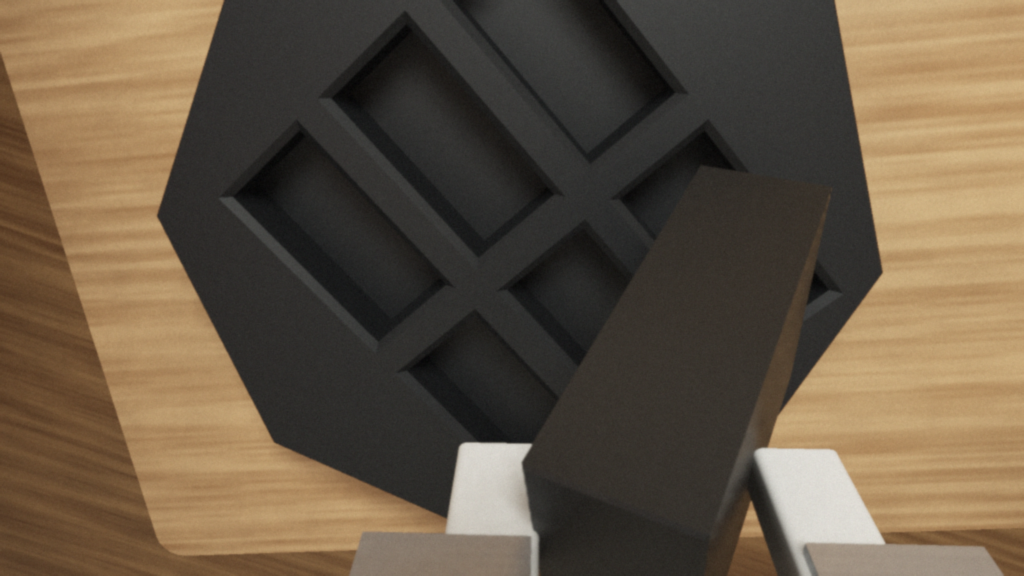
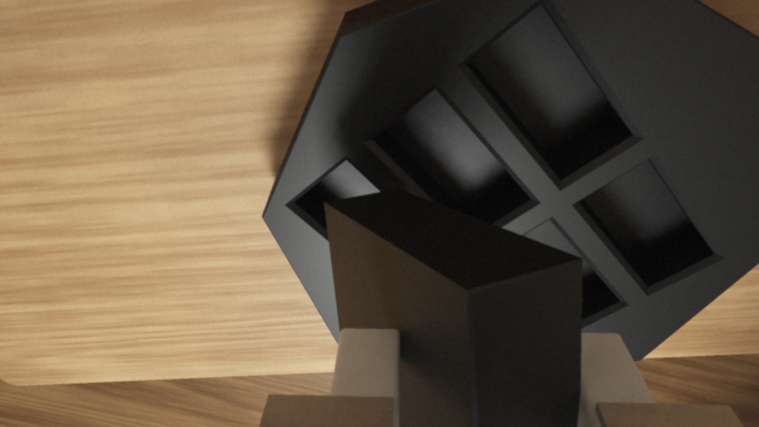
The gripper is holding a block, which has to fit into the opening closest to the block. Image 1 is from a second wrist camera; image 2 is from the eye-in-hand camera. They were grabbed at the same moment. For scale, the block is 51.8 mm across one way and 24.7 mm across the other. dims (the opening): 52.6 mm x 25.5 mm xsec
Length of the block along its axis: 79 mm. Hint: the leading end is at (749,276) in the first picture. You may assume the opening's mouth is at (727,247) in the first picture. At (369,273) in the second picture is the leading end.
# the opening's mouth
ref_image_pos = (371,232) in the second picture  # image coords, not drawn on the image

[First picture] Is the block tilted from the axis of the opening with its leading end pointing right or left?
right
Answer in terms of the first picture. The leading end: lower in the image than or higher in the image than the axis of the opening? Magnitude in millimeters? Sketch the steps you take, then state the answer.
Leading end at (749,276), opening at (727,247)
Gap along the axis ≈ 21.6 mm
Pushed straight in, it lands at (727,247)
Its miss has a component of 0.2 px down in the image
Scale that way ≈ 3.91 px/mm
Offset = 0.2 / 3.91 = 0.1 mm
Answer: lower, 0.1 mm
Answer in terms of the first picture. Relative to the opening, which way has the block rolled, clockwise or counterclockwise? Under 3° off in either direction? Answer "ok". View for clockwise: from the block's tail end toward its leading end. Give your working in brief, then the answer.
Across its leading end, its midline runs from (696,264) to (806,289)
Matched to the opening, that would run from (706,293) to (798,257)
So it's rolled about 41° clockwise
Answer: clockwise
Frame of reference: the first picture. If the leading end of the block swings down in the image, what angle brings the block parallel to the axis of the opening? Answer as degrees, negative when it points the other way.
21
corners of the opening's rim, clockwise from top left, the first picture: (619,201), (706,131), (832,292), (746,352)
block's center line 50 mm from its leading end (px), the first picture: (675,450)
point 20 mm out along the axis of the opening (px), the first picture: (748,274)
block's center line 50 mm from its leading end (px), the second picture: (450,338)
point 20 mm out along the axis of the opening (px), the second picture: (369,269)
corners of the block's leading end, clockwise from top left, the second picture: (325,203), (396,190), (408,334), (343,353)
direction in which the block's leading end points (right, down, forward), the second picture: [-0.40, -0.21, 0.89]
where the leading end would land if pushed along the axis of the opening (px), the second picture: (372,231)
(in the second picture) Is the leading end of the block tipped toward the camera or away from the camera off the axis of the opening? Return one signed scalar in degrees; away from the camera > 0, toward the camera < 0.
24
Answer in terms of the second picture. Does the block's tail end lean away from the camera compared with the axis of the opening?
no
